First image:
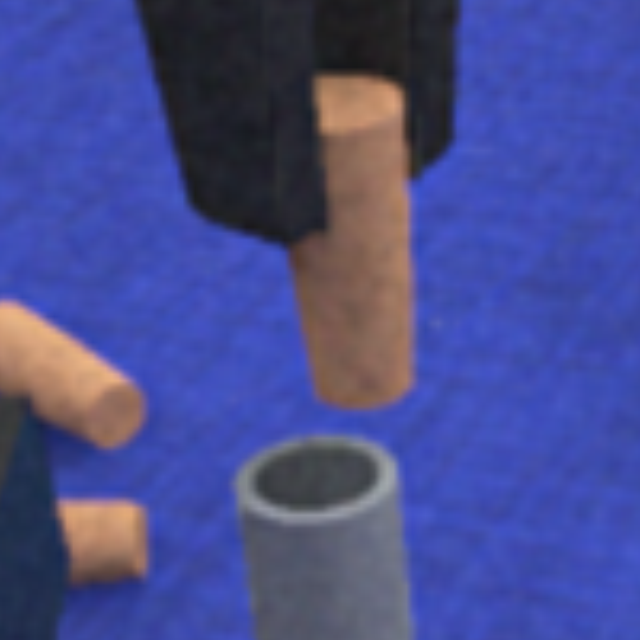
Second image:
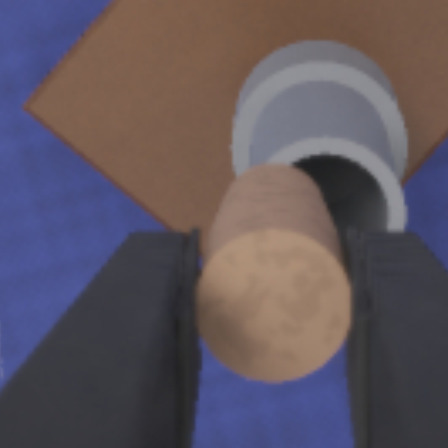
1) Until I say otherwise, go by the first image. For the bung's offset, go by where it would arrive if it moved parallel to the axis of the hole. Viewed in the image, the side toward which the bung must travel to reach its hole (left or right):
Left
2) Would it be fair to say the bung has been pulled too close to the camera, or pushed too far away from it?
pushed
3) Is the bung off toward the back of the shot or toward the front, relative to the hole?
Toward the back
